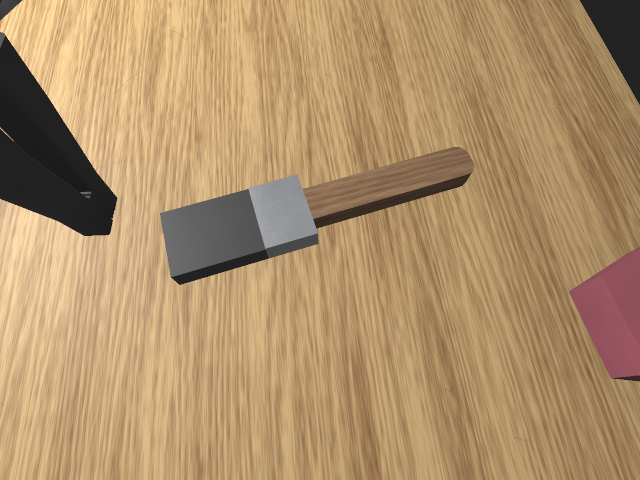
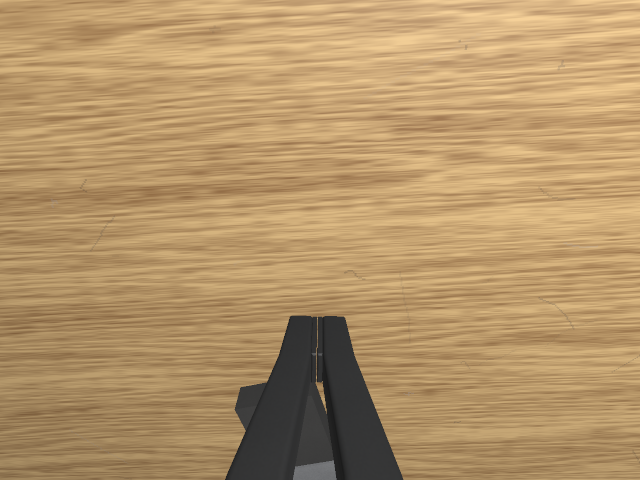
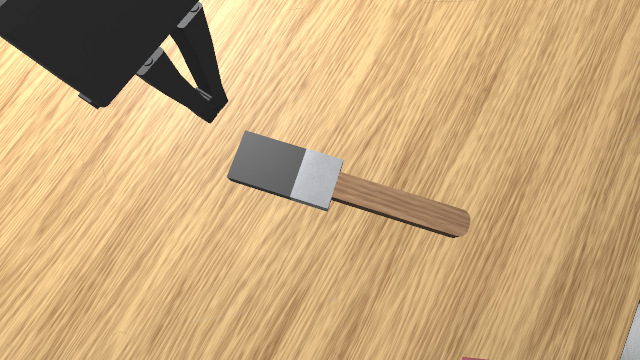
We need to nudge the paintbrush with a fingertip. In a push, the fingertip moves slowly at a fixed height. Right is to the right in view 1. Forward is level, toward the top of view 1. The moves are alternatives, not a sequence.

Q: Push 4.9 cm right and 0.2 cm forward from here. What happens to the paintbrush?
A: It slides along with almost no turn.

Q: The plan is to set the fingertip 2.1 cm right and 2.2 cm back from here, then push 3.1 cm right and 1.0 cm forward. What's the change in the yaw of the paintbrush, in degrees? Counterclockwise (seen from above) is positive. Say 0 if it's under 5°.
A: 0

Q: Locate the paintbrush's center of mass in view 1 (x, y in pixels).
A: (305, 209)

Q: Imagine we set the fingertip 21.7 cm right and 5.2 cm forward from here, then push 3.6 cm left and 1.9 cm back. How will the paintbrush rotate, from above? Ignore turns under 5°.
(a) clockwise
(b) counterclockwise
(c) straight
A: c

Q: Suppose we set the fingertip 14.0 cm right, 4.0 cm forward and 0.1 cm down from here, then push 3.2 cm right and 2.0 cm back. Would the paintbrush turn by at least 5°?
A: Yes.

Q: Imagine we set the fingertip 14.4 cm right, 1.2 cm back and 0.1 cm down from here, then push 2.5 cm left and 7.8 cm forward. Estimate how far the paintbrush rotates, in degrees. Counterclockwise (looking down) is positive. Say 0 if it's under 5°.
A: 47

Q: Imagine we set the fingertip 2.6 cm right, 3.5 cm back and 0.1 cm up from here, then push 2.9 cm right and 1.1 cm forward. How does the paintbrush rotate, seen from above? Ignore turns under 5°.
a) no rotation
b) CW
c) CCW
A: a

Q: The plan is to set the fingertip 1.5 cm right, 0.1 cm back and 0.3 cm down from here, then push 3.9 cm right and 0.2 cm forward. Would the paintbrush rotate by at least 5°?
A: No

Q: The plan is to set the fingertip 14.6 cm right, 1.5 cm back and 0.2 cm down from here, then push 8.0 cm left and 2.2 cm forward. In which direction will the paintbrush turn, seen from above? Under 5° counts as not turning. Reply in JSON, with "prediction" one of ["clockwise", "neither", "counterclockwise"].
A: {"prediction": "clockwise"}

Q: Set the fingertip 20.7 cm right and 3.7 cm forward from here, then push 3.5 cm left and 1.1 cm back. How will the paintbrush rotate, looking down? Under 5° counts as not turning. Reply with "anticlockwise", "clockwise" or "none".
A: none
